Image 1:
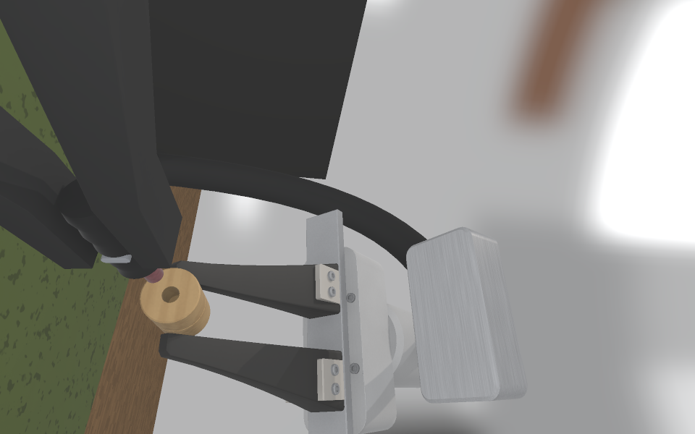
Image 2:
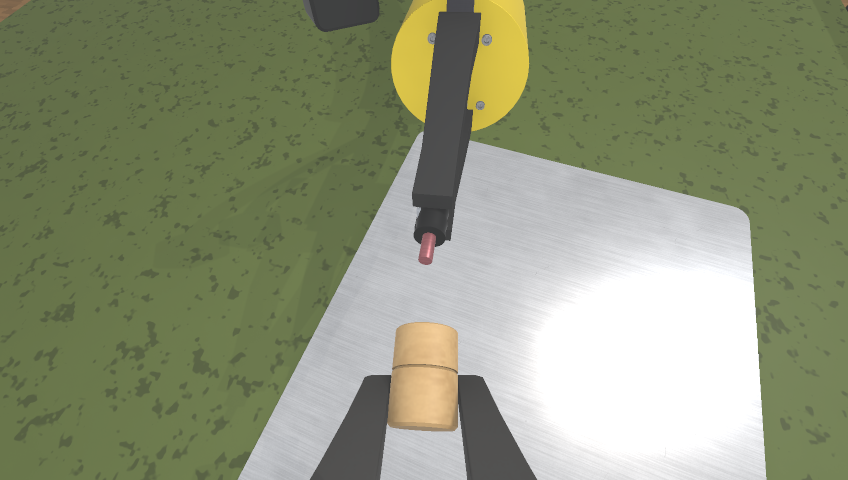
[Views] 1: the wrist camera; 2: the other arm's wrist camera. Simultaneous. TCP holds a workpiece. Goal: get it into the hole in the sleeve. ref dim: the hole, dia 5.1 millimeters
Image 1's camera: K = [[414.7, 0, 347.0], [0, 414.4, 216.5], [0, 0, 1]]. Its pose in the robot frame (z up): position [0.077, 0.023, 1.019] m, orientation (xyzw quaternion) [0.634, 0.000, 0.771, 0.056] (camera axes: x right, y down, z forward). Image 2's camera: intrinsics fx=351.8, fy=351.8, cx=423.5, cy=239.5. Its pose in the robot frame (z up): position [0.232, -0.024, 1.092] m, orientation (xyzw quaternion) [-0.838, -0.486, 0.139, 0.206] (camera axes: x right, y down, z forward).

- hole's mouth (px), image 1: [170, 294]
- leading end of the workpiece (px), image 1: [154, 275]
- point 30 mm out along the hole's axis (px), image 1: [143, 257]
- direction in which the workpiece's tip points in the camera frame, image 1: [-0.03, 0.54, 0.84]
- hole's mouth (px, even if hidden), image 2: [426, 331]
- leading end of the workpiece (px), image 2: [425, 260]
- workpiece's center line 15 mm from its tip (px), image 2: [431, 224]
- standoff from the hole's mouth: 21.8 mm
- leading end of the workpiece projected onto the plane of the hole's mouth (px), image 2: [421, 330]
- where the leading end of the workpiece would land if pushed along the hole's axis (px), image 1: [172, 299]
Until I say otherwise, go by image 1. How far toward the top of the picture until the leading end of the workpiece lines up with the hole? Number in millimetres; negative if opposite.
1.6
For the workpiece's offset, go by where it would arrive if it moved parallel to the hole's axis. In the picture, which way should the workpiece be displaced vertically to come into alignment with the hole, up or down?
Up
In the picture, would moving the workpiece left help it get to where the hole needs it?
Yes
